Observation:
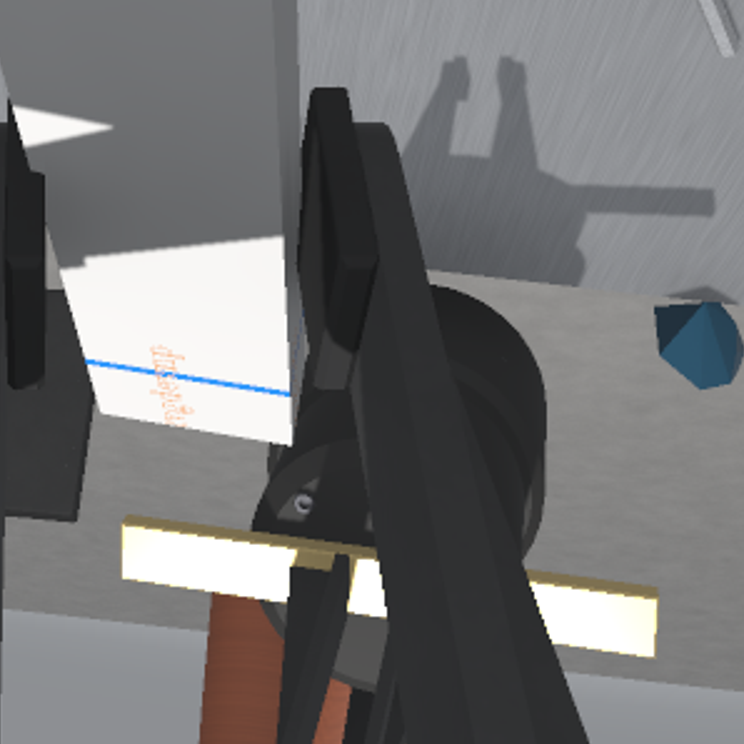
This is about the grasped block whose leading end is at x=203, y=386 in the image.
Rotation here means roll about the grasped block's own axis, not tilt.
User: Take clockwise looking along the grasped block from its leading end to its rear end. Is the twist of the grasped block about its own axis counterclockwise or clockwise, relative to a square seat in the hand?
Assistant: Counterclockwise
